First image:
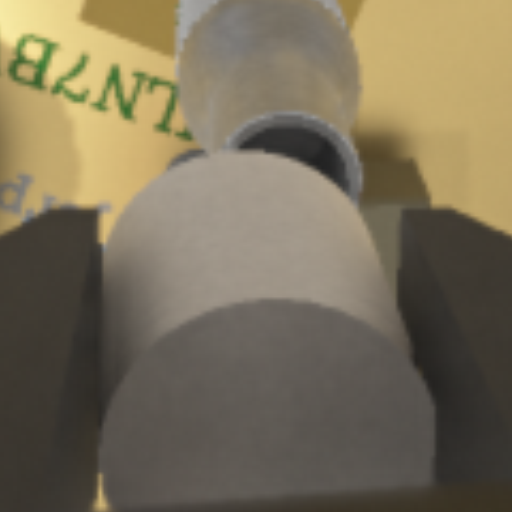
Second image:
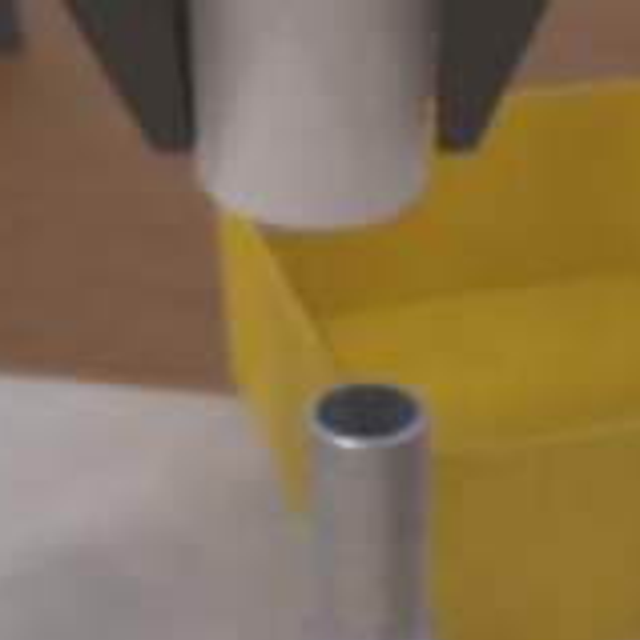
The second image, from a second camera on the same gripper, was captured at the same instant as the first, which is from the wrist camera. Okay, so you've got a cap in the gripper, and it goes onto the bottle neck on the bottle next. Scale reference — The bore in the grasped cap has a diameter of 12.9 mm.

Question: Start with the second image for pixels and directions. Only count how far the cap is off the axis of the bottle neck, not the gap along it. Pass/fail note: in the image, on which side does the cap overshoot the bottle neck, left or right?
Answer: Left
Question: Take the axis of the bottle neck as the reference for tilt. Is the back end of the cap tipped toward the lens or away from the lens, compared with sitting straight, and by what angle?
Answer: Toward the lens, 4°
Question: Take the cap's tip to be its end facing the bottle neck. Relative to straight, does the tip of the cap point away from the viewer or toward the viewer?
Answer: away
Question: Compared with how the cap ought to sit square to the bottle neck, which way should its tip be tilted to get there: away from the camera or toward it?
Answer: Toward it
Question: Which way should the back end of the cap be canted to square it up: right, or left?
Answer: It should be canted left.
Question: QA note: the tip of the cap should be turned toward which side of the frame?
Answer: Right
